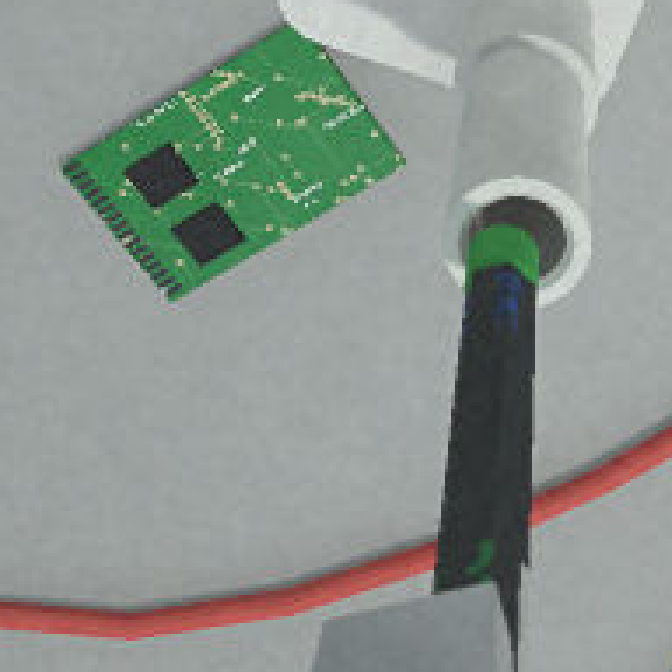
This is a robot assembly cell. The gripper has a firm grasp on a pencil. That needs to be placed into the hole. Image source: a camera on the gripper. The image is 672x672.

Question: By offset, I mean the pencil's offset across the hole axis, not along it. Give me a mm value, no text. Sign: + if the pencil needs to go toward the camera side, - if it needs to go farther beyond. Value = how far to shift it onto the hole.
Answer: 1.0

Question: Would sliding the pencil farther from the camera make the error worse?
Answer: Yes

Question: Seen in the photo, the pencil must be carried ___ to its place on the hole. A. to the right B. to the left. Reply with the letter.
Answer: A

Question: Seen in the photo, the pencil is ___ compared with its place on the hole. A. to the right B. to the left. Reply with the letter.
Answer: B

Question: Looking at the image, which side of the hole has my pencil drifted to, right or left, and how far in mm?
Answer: Left, 1.6 mm
